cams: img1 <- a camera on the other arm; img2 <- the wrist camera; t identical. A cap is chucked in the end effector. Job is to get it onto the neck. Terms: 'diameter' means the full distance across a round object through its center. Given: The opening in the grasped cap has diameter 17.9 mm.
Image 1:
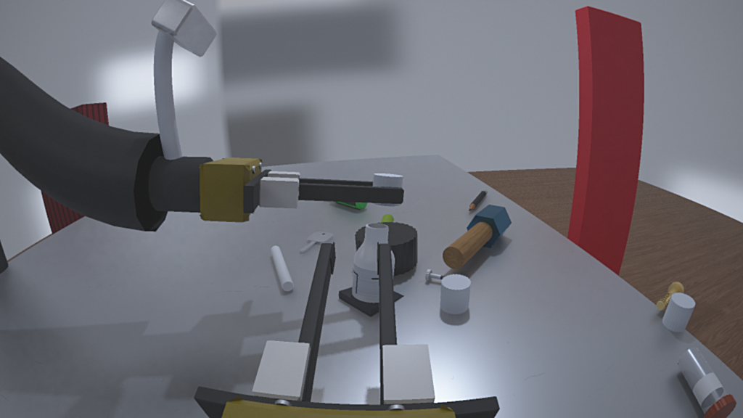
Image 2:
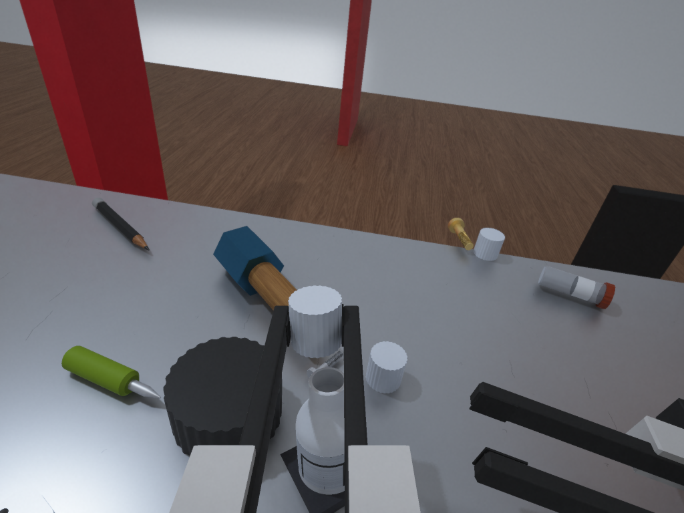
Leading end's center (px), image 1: (386, 203)
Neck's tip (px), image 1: (377, 225)
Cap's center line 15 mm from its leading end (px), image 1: (387, 183)
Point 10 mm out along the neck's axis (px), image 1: (378, 212)
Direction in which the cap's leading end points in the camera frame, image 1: [-0.08, 0.98, 0.18]
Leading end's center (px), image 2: (316, 341)
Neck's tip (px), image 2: (328, 380)
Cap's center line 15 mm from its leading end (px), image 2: (315, 312)
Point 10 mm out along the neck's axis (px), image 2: (327, 362)
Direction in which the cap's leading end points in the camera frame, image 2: [0.00, 0.89, 0.46]
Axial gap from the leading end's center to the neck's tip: 16.2 mm
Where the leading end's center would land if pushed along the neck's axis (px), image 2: (317, 369)
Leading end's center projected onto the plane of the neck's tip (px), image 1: (384, 224)

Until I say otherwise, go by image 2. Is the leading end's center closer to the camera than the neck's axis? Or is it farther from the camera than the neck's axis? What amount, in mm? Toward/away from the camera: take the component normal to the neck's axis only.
6.8 mm farther

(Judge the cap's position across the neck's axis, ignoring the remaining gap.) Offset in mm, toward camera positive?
-6.8 mm

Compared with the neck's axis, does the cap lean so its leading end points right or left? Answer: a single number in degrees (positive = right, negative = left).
0

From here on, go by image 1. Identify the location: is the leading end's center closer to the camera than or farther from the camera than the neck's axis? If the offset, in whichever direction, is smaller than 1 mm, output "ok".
Farther

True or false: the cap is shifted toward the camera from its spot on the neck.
False
